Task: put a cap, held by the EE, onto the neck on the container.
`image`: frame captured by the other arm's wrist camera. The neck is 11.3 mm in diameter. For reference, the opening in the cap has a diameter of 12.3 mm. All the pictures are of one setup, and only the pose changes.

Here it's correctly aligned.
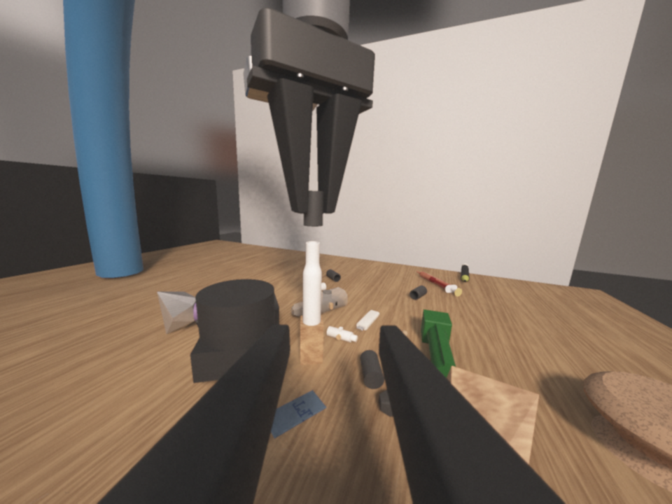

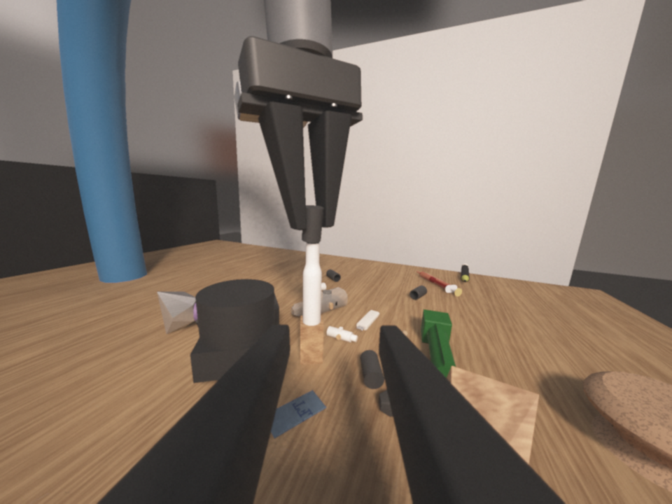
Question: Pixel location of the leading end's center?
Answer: (311, 240)
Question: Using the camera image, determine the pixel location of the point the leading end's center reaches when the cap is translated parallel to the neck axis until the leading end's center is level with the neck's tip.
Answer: (311, 242)
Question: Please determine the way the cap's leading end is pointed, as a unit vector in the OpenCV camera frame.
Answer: [-0.11, 0.93, 0.35]

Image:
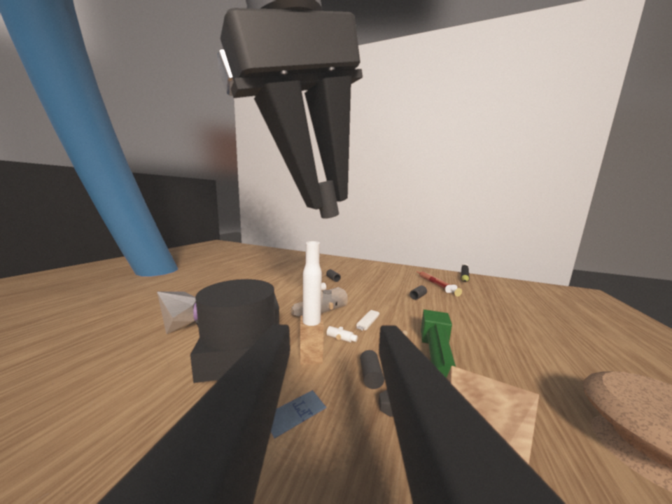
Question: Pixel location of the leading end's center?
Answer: (330, 215)
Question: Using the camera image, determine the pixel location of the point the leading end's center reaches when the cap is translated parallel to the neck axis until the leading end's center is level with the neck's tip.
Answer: (329, 241)
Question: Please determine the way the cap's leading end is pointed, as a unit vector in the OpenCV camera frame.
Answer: [0.20, 0.89, 0.40]

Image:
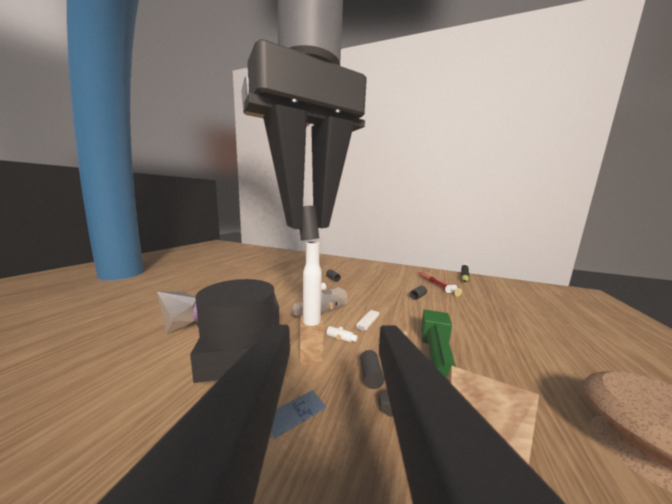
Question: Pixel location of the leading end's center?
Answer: (310, 239)
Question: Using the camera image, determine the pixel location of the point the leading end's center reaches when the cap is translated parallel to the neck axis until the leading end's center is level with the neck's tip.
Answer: (310, 241)
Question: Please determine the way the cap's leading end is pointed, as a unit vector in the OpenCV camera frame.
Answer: [0.12, 0.99, 0.08]
